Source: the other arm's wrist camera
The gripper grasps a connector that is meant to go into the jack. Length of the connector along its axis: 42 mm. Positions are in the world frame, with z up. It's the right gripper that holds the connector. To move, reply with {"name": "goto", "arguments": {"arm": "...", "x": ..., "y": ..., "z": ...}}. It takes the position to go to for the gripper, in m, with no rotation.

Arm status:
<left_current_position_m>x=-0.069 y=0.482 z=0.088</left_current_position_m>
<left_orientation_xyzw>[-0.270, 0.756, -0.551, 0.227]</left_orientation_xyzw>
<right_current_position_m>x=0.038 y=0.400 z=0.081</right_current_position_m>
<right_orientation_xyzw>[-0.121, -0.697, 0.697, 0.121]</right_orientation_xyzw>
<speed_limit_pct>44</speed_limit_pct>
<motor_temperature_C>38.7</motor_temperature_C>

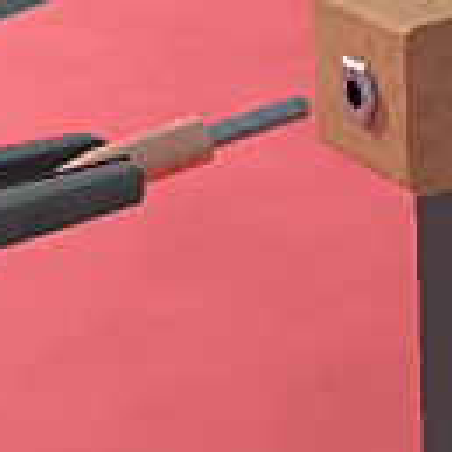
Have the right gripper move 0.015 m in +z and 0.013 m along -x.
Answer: {"name": "goto", "arguments": {"arm": "right", "x": 0.025, "y": 0.400, "z": 0.096}}
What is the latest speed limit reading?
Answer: 44%
